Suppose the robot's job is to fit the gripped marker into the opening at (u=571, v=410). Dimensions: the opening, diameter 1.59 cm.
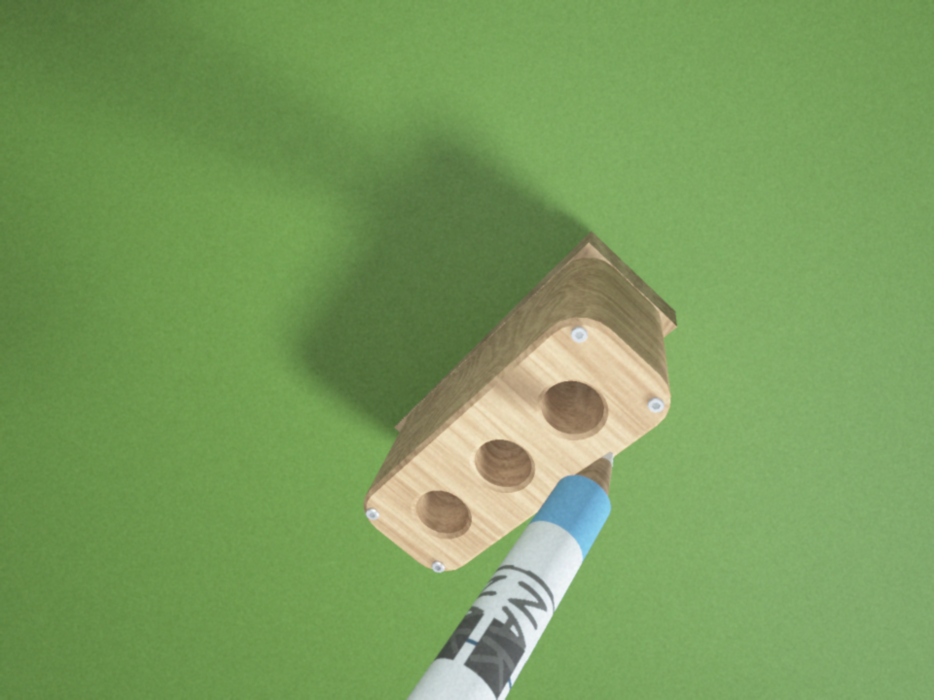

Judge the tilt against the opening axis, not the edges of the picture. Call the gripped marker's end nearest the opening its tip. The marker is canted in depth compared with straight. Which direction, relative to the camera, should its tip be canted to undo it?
Away from the camera
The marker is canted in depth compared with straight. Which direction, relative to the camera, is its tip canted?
Toward the camera
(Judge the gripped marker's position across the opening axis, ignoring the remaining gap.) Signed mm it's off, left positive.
-10.4 mm
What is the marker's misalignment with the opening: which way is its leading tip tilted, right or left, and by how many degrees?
Right, 18.6 degrees
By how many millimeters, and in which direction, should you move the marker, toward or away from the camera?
7.5 mm toward the camera
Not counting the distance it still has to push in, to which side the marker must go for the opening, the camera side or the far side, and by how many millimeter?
To the camera side, 7.5 mm.
